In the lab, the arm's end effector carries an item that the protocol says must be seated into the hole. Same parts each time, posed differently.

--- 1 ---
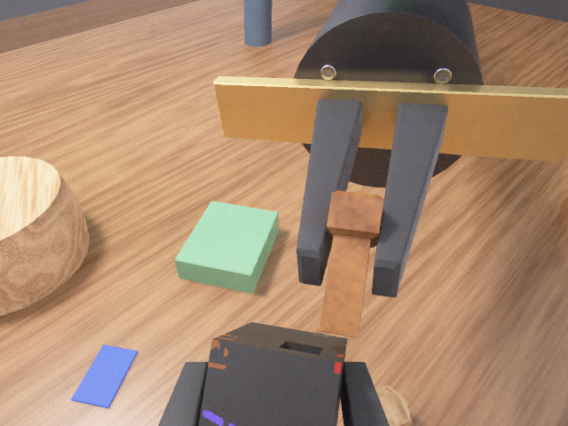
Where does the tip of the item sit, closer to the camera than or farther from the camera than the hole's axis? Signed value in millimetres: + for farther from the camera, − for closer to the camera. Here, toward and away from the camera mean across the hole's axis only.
1.7
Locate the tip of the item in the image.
[339, 334]

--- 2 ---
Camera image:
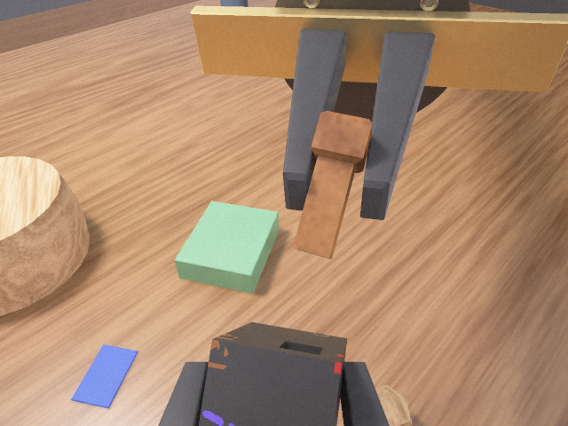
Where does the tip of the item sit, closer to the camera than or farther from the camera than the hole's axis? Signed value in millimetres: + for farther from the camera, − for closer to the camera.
1.4
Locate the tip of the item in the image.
[312, 253]

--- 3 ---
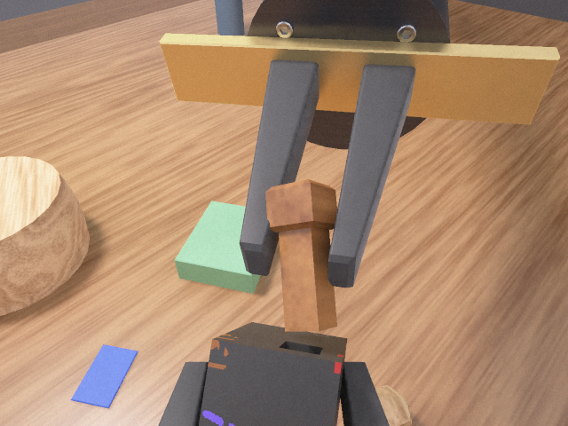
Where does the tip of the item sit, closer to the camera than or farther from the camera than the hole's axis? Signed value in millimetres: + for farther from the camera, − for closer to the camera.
-0.5
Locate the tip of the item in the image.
[311, 328]

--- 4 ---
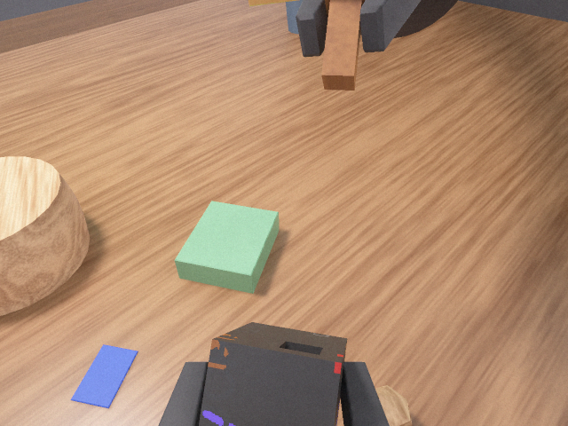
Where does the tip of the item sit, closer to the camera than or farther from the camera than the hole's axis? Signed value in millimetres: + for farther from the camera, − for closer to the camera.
11.7
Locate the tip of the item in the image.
[338, 83]

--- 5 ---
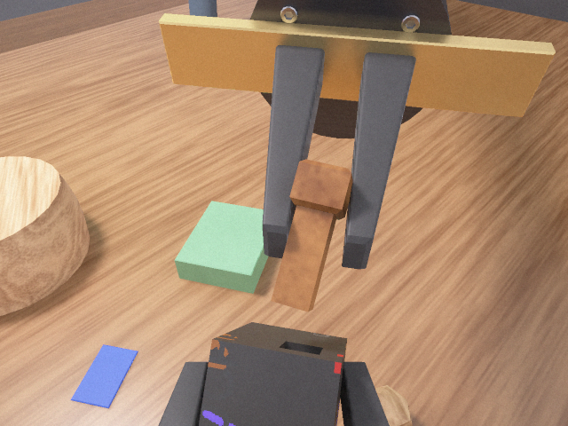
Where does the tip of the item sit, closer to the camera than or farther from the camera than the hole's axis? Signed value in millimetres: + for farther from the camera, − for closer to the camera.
0.4
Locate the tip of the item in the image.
[292, 305]

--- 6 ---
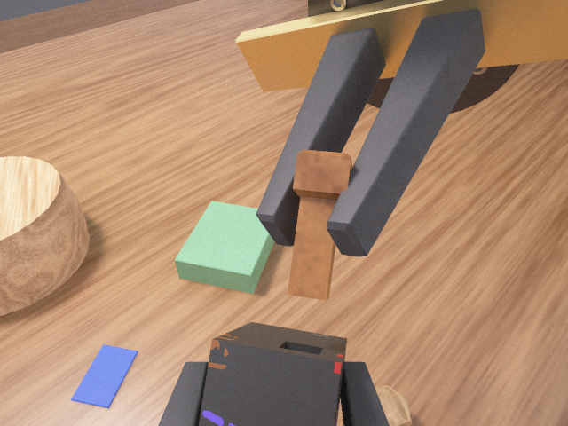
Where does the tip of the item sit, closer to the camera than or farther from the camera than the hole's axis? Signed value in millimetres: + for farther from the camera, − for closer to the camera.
0.0
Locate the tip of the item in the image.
[308, 296]

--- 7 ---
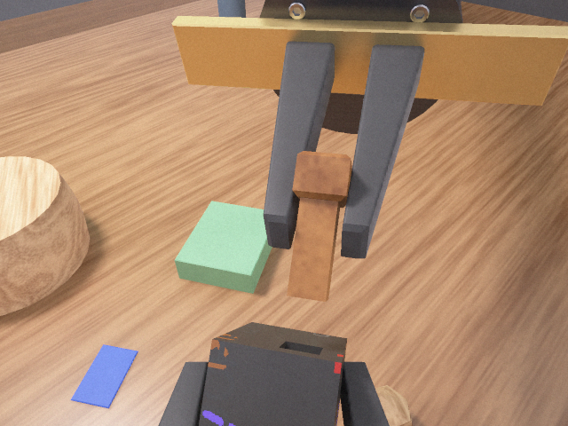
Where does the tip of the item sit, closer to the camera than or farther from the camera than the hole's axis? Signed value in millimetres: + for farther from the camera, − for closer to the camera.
0.0
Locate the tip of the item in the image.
[308, 297]

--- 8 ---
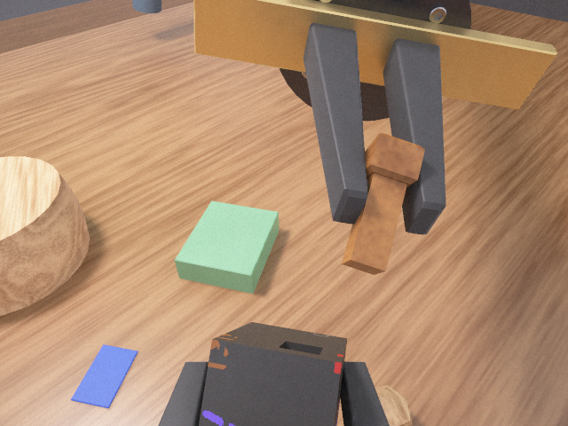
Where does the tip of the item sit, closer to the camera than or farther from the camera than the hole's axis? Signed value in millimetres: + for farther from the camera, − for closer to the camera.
4.7
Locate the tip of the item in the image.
[362, 267]
